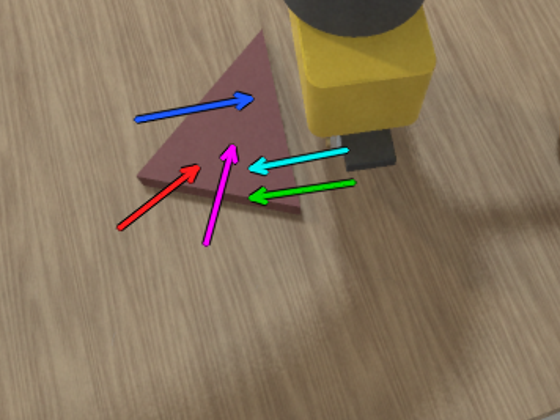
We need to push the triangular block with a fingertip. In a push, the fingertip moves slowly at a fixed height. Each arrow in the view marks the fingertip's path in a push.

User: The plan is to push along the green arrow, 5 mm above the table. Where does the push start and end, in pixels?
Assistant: From [353, 182] to [252, 197]

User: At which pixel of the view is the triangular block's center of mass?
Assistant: [235, 138]

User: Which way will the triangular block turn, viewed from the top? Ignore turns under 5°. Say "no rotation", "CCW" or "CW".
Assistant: CW
